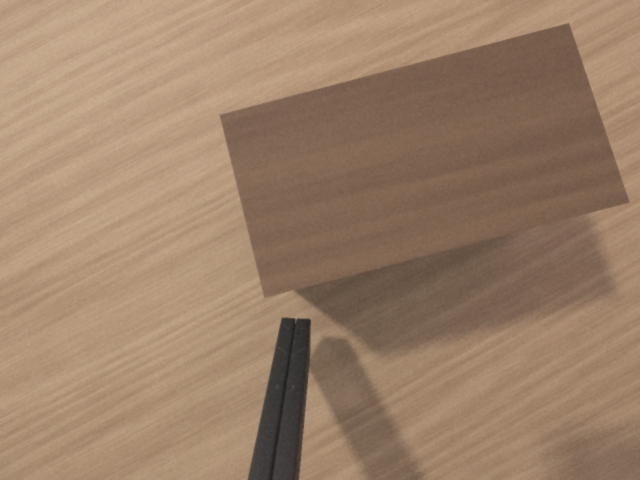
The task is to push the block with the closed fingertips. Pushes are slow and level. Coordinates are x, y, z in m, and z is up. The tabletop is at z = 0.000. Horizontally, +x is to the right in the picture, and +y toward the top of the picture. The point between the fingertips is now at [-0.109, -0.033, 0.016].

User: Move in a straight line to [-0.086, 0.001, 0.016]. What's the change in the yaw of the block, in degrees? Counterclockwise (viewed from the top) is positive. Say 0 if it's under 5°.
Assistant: -17
